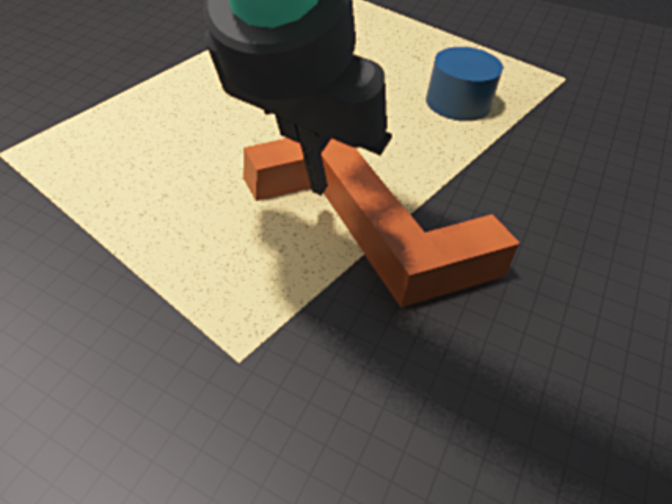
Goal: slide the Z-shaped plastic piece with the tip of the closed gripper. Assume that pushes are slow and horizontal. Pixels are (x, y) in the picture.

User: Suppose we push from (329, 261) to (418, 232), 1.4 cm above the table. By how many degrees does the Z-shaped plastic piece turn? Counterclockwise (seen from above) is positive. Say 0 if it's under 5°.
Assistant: 23
